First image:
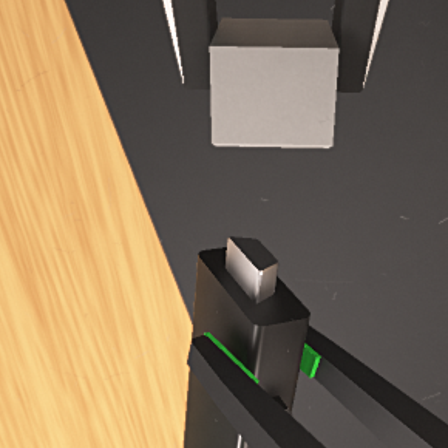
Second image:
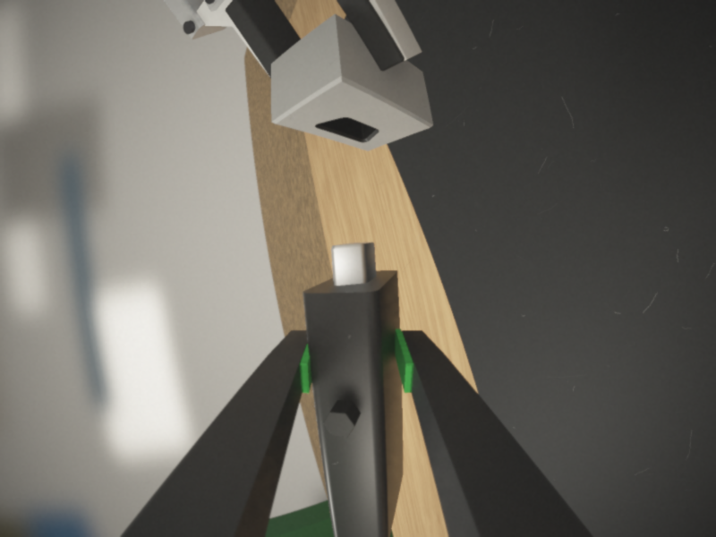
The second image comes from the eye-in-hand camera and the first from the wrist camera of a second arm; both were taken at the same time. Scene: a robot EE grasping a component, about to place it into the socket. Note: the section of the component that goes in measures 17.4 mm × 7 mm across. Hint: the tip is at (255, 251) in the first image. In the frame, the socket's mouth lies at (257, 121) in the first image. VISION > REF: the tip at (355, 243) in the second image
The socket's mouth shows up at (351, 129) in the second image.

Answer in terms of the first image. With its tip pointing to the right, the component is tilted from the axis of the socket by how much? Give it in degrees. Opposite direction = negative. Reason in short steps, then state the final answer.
Tip at (255, 251)
50 mm back along its center line: (234, 409)
If it were straight, that would be at (254, 419)
The difference has a component of 19.5 px to the left
At about 3.64 px/mm, that's 19.5 / 3.64 = 5.4 mm
Its back end leans asin(5.4 / 50) = 6° that way, so its tip points to the right
=> 6
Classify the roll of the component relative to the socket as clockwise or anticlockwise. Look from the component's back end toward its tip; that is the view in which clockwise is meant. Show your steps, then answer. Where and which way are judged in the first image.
Across its tip, its midline runs from (243, 253) to (268, 250)
Matched to the socket, that would run from (241, 250) to (269, 253)
So it's rolled about 28° clockwise
=> Clockwise
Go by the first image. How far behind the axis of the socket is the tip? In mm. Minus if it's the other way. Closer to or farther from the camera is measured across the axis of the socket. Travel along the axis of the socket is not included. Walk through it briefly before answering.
The first image: tip at (255, 251), socket at (257, 121)
The second image: tip at (355, 243), socket at (351, 129)
Let g be the gap along the axis, d the offset away from the first image's camera, and s the offset to the right in the first image
s ≈ -0.1 mm
In the first image it looks 29.4 mm out along the axis: 0.97 g - 0.26 d = 29.4
In the second image it looks -1.8 mm across the axis (right is positive): 0.63 d + 0.77 s = -1.8
Solving: g = 29.6 mm, d = -2.7 mm
=> -2.7
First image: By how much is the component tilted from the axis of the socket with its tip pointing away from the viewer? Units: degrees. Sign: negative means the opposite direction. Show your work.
Tip at (255, 251)
50 mm back along its center line: (234, 409)
If it were straight, that would be at (254, 419)
The difference has a component of 8.3 px away from the viewer
At about 2.24 px/mm, that's 8.3 / 2.24 = 3.7 mm
Its back end leans asin(3.7 / 50) = 4° that way, so its tip points toward the viewer
=> -4
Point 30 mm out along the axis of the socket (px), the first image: (256, 247)
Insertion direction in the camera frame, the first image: [0.01, -0.85, -0.53]
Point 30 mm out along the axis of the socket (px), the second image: (363, 244)
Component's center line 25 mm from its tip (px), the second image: (362, 346)
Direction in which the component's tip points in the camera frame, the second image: [-0.06, -0.99, -0.08]
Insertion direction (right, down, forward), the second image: [-0.10, -0.99, 0.05]
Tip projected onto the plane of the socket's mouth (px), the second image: (344, 127)
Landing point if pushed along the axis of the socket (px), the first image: (256, 124)
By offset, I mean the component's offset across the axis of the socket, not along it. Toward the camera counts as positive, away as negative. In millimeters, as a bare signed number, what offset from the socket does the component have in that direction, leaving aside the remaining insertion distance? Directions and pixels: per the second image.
2.0
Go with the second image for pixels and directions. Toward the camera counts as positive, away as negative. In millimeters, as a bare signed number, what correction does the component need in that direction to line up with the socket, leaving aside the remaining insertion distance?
-2.0
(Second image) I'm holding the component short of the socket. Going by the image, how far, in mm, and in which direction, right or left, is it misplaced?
1.8 mm, left
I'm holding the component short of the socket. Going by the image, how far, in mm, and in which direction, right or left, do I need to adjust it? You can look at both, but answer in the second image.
1.8 mm, right
